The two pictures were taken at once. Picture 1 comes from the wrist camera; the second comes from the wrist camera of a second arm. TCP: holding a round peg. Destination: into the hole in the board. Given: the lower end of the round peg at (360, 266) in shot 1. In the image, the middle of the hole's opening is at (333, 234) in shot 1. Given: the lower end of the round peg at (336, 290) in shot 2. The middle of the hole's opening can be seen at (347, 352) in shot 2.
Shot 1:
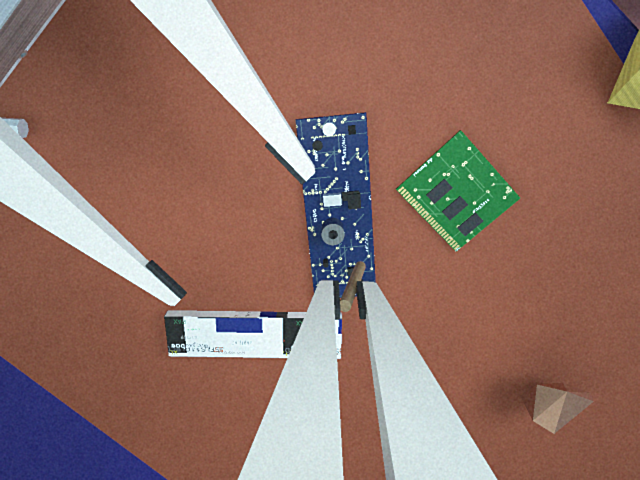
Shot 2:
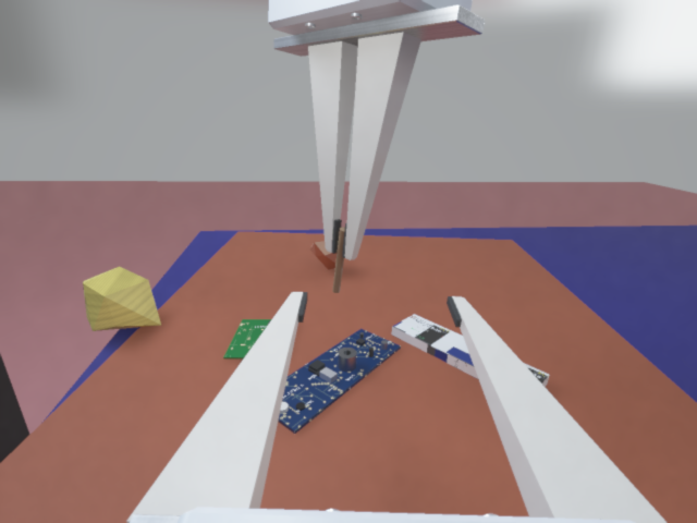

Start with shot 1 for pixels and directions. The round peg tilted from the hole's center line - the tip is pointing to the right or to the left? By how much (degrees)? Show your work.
Tip at (360, 266)
30 mm back along its center line: (351, 289)
If it were straight, that would be at (366, 295)
The difference has a component of 14.1 px to the left
At about 2.37 px/mm, that's 14.1 / 2.37 = 5.9 mm
Its tail end leans asin(5.9 / 30) = 11° that way, so its tip points to the right
So: right, 11°
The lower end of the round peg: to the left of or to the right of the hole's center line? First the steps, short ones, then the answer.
Tip at (360, 266), hole at (333, 234)
Gap along the axis ≈ 42.7 mm
Pushed straight in, it lands at (354, 235)
Its miss has a component of 20.9 px to the right
Scale that way ≈ 1.78 px/mm
Offset = 20.9 / 1.78 = 11.7 mm
So: right
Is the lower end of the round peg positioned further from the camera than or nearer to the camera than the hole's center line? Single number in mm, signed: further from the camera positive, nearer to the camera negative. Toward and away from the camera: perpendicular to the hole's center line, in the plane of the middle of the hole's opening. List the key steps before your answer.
Shot 1: tip at (360, 266), hole at (333, 234)
Shot 2: tip at (336, 290), hole at (347, 352)
Let g be the gap along the axis, d the offset away from shot 1's camera, and s the offset to the right in shot 1
s ≈ 11.8 mm
In shot 1 it looks 16.2 mm out along the axis: 0.35 g + 0.93 d - 0.06 s = 16.2
In shot 2 it looks 39.9 mm out along the axis: 0.82 g + 0.47 d + 0.33 s = 39.9
Solving: g = 42.7 mm, d = 2.1 mm
So: 2.1
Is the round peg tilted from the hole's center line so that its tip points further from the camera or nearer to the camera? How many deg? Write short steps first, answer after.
Tip at (360, 266)
30 mm back along its center line: (351, 289)
If it were straight, that would be at (366, 295)
The difference has a component of 6.9 px nearer to the camera
At about 2.11 px/mm, that's 6.9 / 2.11 = 3.3 mm
Its tail end leans asin(3.3 / 30) = 6° that way, so its tip points further from the camera
So: further, 6°
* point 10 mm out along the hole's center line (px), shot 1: (333, 241)
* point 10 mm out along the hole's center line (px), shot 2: (347, 340)
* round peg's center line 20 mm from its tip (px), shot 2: (339, 266)
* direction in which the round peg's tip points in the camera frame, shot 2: [-0.12, 0.83, 0.55]
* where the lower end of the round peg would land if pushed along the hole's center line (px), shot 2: (335, 345)
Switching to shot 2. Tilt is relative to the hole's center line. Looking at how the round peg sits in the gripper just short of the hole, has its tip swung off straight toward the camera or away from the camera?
Its tip has swung 12° away from the camera.
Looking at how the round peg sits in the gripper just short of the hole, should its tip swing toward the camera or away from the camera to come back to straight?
Its tip should swing 12° toward the camera.
